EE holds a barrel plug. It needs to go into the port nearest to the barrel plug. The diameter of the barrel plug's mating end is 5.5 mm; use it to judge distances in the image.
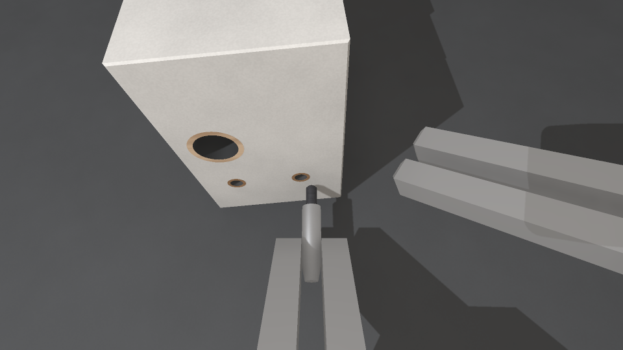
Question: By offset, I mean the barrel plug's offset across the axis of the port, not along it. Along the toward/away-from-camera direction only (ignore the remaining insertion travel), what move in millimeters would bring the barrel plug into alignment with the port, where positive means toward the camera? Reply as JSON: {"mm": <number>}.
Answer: {"mm": 7.3}
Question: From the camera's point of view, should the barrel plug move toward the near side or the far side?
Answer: Toward the near side.
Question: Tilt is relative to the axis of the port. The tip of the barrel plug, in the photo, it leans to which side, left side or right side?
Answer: right
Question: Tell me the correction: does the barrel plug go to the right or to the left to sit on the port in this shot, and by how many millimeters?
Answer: To the left, 4.9 millimeters
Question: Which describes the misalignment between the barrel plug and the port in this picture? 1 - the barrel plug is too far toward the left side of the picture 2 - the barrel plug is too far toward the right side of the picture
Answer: 2
